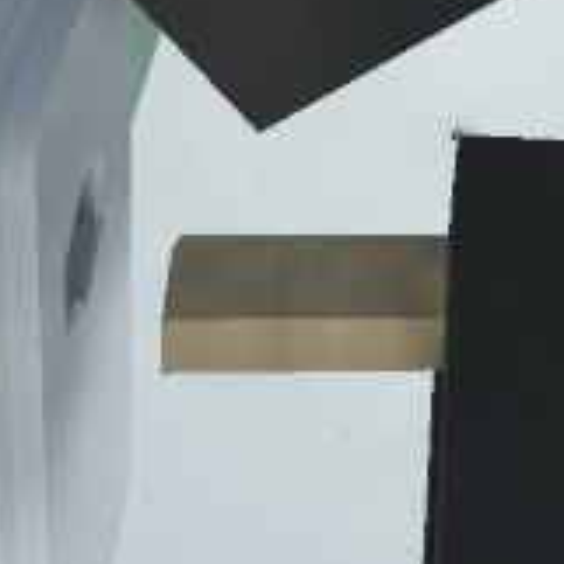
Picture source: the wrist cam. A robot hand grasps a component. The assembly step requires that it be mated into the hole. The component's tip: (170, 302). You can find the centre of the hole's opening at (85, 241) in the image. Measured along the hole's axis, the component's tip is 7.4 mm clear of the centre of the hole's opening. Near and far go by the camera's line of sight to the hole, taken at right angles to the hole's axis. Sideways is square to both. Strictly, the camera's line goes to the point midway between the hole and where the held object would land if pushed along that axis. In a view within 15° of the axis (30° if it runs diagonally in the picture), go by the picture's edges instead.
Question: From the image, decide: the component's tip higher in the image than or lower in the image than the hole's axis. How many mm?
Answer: 4 mm lower
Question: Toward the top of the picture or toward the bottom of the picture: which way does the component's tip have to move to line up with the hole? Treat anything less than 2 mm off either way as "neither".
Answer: Up
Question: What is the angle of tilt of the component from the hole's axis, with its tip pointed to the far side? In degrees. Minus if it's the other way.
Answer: -1
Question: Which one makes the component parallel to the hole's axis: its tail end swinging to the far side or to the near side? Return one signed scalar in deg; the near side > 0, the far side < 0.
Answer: 1
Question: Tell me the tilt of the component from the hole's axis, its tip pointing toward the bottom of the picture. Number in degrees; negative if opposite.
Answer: 2
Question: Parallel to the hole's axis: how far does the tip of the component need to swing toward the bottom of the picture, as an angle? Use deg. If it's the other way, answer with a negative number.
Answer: -2
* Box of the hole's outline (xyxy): [66, 165, 101, 322]
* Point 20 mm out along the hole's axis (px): (324, 249)
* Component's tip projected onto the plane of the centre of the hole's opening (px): (80, 299)
